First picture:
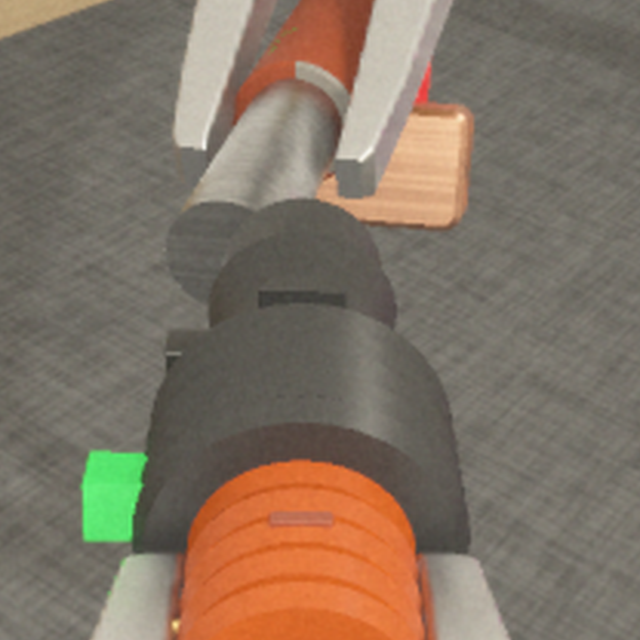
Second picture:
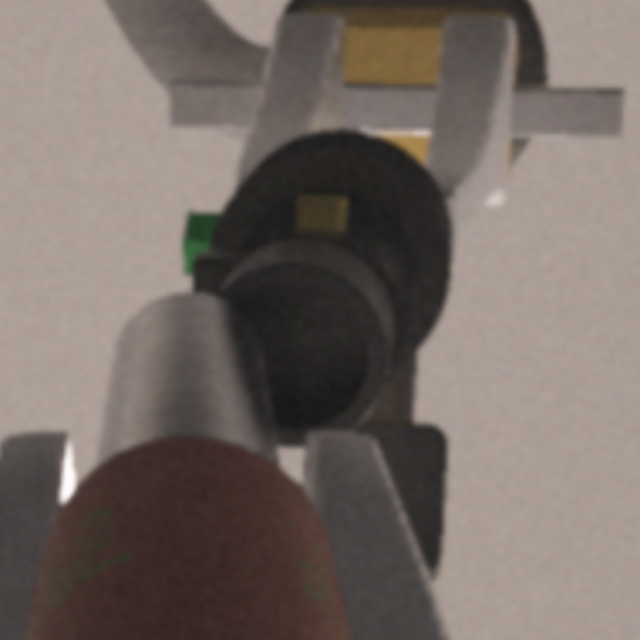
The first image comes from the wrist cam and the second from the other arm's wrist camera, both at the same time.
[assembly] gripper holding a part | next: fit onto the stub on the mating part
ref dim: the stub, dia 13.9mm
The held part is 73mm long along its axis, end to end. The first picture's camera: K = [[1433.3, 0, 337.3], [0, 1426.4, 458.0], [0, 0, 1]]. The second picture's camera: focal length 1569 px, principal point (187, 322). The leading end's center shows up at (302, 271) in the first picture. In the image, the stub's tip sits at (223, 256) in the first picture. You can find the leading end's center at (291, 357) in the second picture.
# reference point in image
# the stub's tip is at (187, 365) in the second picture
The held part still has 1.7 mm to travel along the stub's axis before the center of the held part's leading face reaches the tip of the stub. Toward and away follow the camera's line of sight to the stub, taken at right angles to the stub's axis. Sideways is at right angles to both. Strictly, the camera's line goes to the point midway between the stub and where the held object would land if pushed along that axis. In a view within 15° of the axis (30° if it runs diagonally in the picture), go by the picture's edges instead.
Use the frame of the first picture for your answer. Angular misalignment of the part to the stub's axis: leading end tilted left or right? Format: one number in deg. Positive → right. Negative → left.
-9
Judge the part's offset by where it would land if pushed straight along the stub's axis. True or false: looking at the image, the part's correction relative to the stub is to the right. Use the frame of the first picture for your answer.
False
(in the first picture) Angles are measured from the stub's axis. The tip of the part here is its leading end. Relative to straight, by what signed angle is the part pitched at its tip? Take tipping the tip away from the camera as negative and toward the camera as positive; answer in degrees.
-5°
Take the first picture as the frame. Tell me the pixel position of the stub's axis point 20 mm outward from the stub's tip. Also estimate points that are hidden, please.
(180, 335)
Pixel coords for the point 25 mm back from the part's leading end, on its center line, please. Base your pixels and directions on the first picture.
(302, 377)
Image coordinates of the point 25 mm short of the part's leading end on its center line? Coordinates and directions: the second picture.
(317, 293)
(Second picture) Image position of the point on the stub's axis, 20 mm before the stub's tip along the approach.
(187, 309)
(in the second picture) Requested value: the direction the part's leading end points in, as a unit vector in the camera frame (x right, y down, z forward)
[-0.18, 0.25, -0.95]
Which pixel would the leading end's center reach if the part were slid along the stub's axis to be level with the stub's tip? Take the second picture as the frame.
(292, 362)
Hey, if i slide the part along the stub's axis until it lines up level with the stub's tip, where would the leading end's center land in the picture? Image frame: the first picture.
(305, 264)
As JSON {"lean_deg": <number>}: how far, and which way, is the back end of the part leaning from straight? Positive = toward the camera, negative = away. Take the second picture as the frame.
{"lean_deg": -2}
